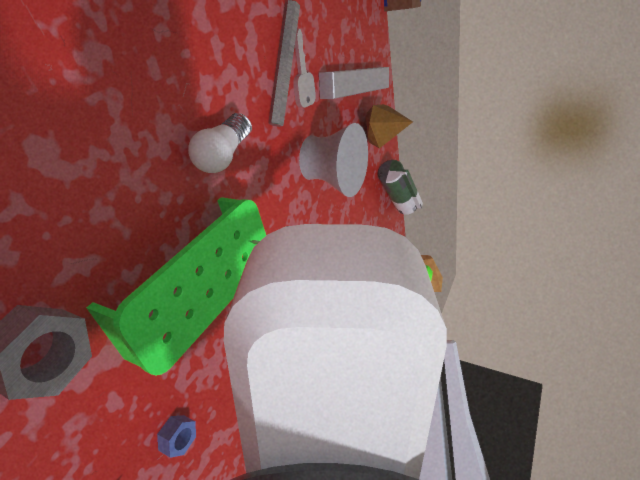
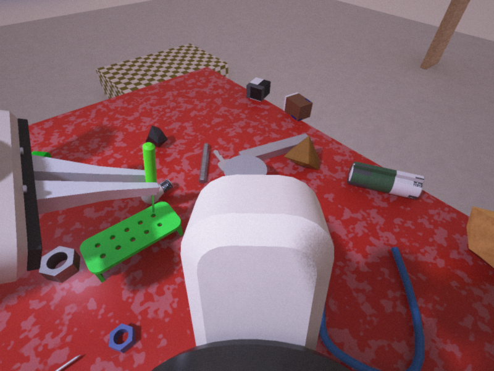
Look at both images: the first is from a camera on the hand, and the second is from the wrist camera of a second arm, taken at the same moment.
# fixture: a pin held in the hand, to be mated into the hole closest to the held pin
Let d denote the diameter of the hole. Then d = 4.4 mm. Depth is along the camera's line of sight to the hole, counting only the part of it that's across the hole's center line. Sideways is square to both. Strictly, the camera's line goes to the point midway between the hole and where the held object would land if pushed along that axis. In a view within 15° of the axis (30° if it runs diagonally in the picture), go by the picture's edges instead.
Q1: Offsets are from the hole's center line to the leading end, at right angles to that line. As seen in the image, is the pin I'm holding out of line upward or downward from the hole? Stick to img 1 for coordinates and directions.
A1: downward
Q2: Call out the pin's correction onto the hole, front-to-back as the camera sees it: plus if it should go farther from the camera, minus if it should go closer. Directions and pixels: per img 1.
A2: -2.0 mm
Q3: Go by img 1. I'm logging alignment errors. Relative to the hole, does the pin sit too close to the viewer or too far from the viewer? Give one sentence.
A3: It sits too far from the viewer.
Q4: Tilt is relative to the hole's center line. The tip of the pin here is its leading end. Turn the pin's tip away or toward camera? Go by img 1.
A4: away
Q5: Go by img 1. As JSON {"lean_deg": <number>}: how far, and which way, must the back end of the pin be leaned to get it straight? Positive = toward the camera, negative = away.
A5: {"lean_deg": 10}
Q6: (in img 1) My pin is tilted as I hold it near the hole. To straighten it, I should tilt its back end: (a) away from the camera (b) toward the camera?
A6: b
